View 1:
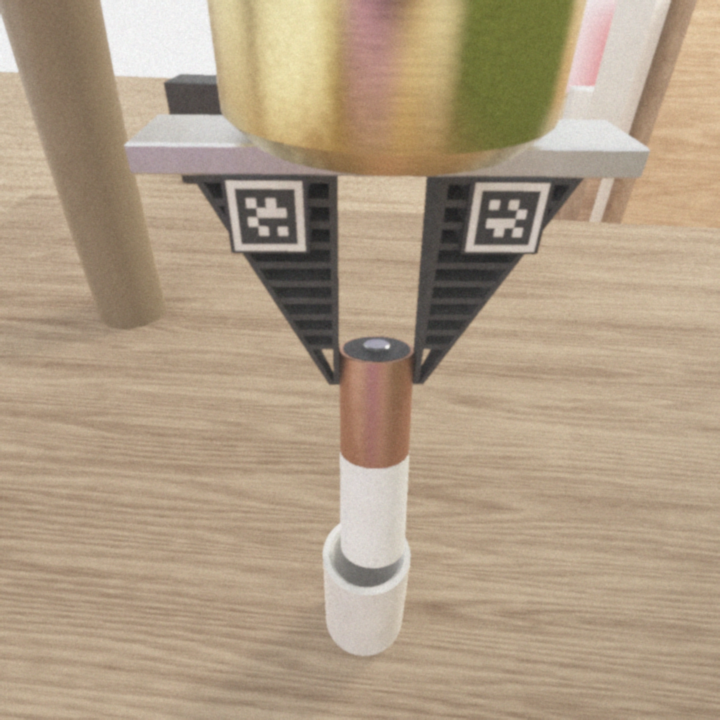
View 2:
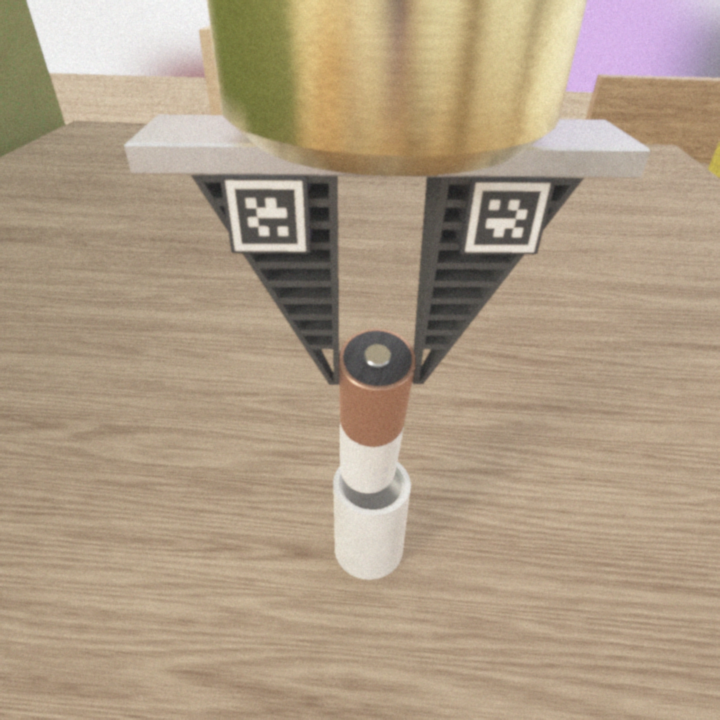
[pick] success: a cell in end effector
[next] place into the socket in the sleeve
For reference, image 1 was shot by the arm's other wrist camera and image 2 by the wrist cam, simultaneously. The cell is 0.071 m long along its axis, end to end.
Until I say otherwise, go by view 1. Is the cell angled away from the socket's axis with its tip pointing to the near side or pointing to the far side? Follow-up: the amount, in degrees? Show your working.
If it were straight, the cell would be seen about 32° from end-on
It's seen about 48° from end-on
Its top leans 48 - 32 = 16° to the far side, so its tip points to the near side
=> near side, 16°

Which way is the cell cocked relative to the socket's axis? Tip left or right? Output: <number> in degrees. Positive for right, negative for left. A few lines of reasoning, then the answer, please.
Tip at [372, 544]
50 mm back along its center line: [375, 411]
If it were straight, that would be at [378, 440]
The difference has a component of 4.5 px left
At about 3.54 px/mm, that's 4.5 / 3.54 = 1.3 mm
Its top leans asin(1.3 / 50) = 1° that way, so its tip points right
=> 1

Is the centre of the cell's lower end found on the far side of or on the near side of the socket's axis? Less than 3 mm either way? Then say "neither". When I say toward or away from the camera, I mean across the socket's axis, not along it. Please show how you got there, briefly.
View 1: tip at [372, 544], socket at [366, 552]
View 2: tip at [367, 467], socket at [371, 482]
Let g be the gap along the axis, d the offset away from view 1's camera, and s the offset to the right in view 1
s ≈ 1.8 mm
In view 1 it looks 2.6 mm out along the axis: 0.52 g + 0.85 d - 0.01 s = 2.6
In view 2 it looks 5.6 mm out along the axis: 0.62 g - 0.78 d = 5.6
Solving: g = 7.3 mm, d = -1.4 mm
=> neither
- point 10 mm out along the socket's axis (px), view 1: [367, 536]
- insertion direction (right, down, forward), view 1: [-0.02, 0.79, 0.62]
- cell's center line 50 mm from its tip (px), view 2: [374, 396]
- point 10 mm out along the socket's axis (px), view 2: [372, 465]
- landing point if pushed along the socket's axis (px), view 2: [367, 479]
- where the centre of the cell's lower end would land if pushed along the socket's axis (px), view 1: [371, 557]

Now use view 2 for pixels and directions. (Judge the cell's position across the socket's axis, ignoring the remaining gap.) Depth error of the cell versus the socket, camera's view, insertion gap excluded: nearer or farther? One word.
farther
